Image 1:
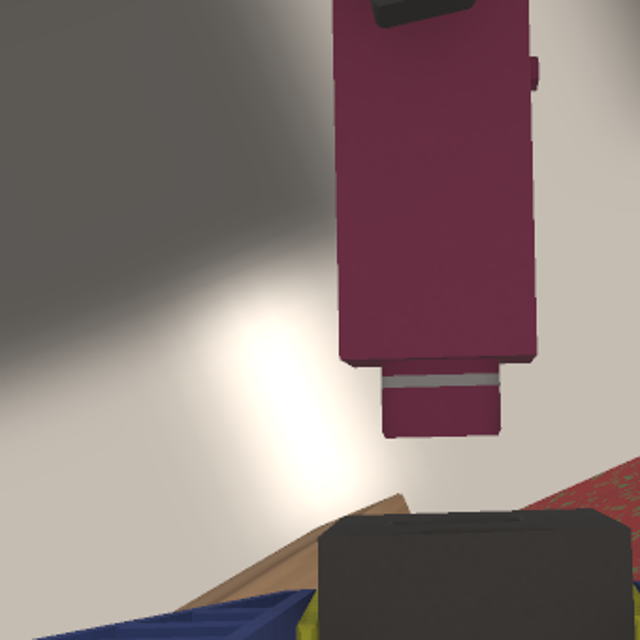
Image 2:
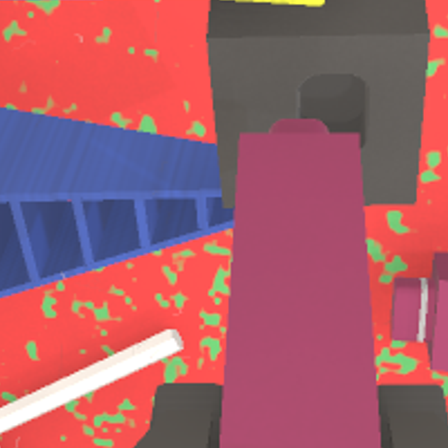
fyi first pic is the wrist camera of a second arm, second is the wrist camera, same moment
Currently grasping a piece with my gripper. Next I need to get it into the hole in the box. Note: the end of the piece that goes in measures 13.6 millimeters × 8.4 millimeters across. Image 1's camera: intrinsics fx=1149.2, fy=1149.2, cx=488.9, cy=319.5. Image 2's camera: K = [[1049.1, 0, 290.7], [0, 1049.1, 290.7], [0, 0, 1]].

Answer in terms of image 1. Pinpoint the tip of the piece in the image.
x=442, y=436
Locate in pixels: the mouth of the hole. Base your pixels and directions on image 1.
x=456, y=520
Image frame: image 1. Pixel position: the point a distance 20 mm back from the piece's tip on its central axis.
x=438, y=265
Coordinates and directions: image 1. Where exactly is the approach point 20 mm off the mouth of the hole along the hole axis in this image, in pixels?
x=452, y=352
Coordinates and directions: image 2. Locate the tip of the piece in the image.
x=298, y=154
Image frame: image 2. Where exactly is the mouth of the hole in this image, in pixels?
x=333, y=117
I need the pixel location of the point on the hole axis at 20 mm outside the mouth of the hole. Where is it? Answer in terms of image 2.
x=336, y=208
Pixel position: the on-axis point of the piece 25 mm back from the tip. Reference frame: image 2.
x=298, y=281
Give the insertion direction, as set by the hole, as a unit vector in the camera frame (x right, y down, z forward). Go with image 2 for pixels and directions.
[0.00, -0.74, 0.67]
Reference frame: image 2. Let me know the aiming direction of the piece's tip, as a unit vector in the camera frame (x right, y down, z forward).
[0.00, -0.74, 0.67]
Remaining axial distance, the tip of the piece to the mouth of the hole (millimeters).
10.0 mm
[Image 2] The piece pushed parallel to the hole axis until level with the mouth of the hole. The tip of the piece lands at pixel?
x=298, y=110
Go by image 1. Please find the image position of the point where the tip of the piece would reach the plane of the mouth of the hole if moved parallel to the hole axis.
x=444, y=523
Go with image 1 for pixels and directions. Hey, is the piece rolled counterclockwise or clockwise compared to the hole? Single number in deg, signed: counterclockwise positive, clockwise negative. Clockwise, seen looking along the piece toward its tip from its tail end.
-1.5
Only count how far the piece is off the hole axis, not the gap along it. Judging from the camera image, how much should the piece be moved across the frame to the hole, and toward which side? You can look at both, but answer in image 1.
1.4 mm toward the right
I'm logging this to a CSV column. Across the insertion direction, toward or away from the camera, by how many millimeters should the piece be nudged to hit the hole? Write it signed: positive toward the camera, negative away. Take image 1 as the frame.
-5.2
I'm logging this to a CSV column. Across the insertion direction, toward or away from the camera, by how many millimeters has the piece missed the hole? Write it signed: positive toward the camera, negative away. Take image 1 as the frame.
5.2
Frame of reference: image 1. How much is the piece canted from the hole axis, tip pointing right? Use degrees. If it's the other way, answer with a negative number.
0.0
